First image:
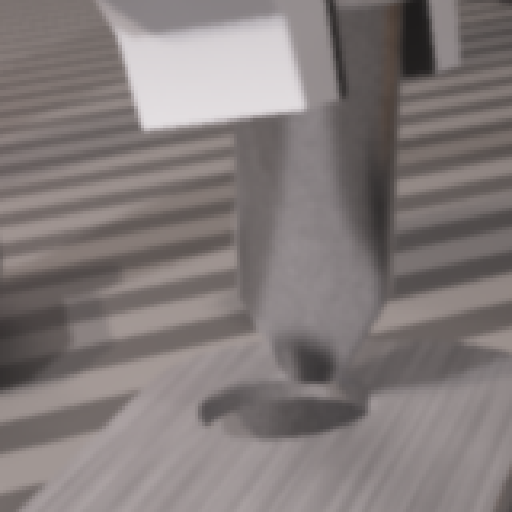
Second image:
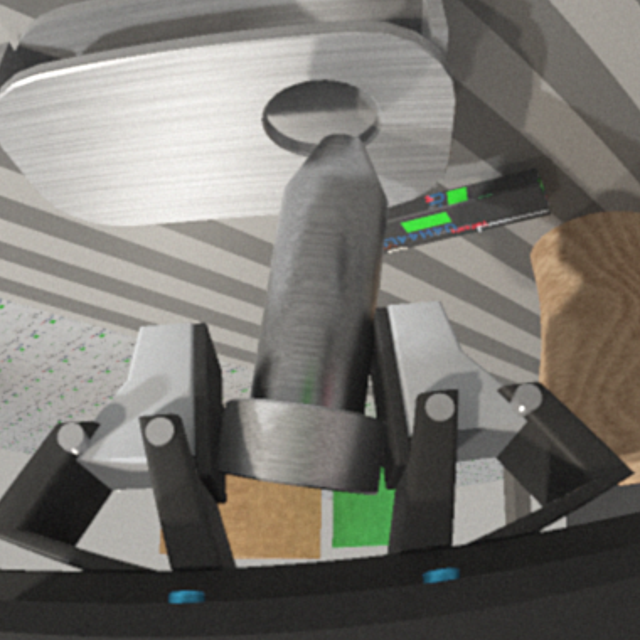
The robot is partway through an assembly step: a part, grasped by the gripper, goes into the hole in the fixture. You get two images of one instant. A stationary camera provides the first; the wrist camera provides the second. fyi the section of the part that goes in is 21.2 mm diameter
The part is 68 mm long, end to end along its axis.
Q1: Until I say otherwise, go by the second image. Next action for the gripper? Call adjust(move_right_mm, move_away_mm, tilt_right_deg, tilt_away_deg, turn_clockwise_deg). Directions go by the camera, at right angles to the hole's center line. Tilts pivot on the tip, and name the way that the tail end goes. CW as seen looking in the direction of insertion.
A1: adjust(-4.1, -2.9, 8, -8, 0)
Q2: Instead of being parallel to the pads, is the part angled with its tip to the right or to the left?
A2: right
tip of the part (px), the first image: (314, 367)
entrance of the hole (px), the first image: (286, 404)
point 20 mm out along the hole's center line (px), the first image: (273, 266)
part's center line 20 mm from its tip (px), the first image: (315, 237)
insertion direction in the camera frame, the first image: [0.08, 0.91, 0.41]
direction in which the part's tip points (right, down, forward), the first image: [-0.01, 0.83, 0.56]
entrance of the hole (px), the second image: (322, 121)
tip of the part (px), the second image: (342, 145)
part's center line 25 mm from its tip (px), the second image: (327, 257)
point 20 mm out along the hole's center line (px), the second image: (323, 201)
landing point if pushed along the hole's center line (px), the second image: (342, 130)
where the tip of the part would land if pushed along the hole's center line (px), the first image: (316, 394)
